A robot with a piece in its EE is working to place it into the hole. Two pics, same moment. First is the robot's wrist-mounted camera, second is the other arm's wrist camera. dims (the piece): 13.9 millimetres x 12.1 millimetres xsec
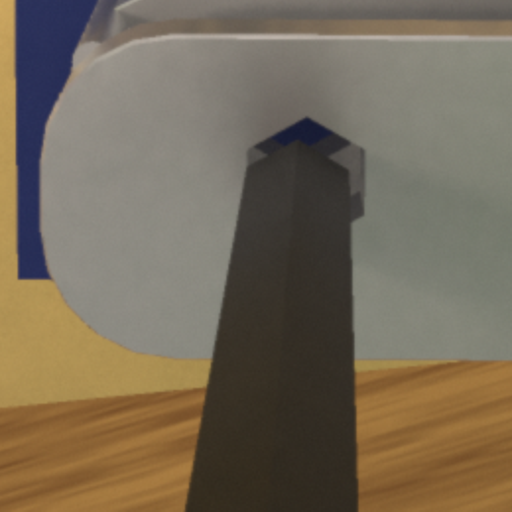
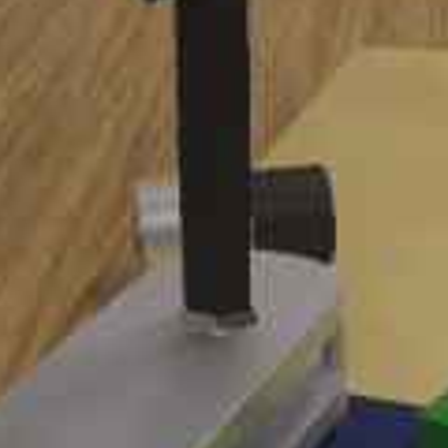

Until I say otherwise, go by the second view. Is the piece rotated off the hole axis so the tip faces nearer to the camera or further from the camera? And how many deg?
4 deg nearer
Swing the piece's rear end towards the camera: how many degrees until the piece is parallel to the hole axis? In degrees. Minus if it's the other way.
4
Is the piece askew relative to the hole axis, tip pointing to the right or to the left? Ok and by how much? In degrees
2 deg left
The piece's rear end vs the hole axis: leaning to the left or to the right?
right
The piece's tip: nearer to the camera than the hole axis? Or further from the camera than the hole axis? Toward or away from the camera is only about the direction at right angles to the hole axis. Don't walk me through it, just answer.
further
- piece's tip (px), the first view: [297, 197]
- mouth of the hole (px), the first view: [306, 182]
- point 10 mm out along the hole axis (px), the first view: [310, 225]
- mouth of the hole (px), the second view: [218, 316]
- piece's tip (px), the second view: [216, 303]
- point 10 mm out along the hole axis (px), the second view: [215, 266]
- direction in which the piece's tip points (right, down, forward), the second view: [-0.02, 0.86, 0.51]
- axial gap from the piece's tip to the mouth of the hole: 2.1 mm
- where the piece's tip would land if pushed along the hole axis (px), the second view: [217, 313]
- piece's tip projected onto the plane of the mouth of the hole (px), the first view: [297, 188]
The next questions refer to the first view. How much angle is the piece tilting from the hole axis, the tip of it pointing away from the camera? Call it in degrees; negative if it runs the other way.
1
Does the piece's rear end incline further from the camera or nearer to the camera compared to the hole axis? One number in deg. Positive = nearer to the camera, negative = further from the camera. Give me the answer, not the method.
1
